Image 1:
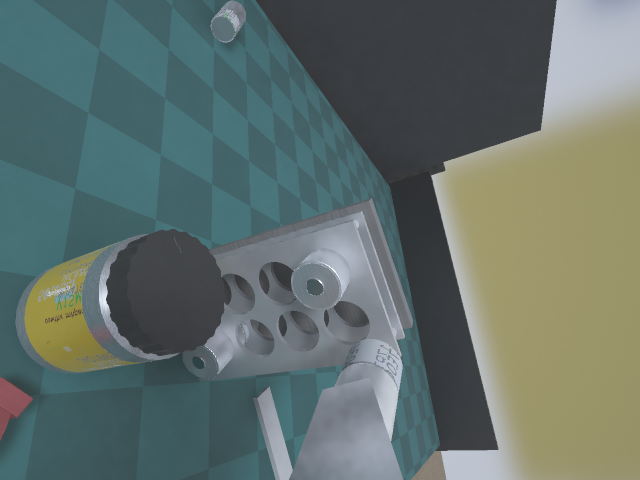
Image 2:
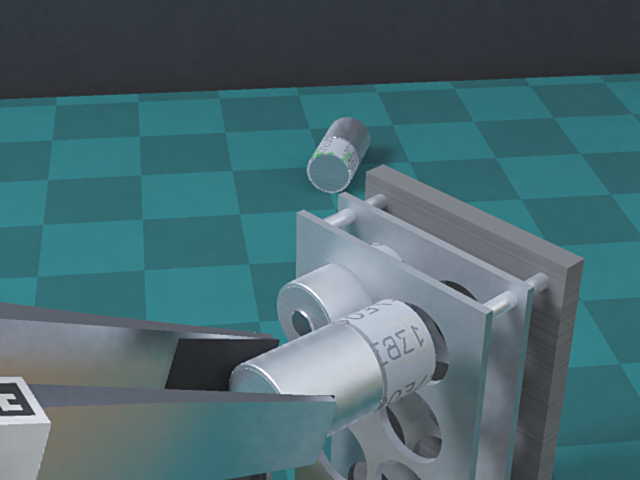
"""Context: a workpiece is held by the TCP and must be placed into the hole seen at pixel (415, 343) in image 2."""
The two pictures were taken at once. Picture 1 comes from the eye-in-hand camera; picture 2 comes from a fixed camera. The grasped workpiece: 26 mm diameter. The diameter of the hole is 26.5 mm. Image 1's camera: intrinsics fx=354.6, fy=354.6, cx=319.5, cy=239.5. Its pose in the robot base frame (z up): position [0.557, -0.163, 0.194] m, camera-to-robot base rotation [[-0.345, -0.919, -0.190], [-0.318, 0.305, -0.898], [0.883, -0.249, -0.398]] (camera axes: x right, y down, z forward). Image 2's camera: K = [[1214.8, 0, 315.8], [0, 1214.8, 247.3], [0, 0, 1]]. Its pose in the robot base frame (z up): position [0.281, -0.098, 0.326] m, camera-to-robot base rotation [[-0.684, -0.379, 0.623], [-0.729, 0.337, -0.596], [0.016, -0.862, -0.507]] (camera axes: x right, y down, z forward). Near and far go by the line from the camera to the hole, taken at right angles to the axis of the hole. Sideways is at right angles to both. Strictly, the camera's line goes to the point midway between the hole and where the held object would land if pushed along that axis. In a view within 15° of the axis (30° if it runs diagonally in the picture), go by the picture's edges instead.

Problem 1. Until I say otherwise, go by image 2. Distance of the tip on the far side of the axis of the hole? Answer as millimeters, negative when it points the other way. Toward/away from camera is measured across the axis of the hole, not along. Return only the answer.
-20
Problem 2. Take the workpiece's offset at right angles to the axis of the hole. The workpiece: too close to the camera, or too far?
Too close
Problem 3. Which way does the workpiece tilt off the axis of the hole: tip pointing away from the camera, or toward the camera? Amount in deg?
0 deg
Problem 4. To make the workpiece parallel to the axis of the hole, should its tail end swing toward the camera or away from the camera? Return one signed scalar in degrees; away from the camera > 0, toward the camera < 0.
0
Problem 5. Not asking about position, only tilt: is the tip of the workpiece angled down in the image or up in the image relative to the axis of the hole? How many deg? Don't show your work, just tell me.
down, 3 deg
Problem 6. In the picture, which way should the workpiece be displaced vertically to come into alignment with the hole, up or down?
Down
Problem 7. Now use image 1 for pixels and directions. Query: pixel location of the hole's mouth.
(345, 323)
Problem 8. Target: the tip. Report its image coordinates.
(374, 363)
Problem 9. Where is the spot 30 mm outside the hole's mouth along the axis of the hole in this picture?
(328, 357)
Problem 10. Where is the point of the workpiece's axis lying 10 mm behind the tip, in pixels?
(370, 376)
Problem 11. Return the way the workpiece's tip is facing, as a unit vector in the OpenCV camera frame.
[0.30, -0.27, 0.91]
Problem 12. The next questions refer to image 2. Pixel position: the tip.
(402, 343)
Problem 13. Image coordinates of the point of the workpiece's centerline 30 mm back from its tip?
(319, 383)
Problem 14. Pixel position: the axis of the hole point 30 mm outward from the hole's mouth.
(342, 384)
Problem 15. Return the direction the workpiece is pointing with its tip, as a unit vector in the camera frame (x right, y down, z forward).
[0.75, -0.30, 0.59]
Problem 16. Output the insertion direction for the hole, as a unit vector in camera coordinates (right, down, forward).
[0.73, -0.34, 0.60]
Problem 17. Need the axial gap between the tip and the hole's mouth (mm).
20 mm
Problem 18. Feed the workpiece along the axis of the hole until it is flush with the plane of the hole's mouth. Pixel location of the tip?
(450, 316)
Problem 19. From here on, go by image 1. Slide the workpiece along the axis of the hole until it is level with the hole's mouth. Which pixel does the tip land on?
(381, 339)
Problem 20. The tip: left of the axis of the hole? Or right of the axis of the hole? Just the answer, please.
right
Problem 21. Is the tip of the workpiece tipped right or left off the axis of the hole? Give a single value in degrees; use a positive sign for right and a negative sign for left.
0
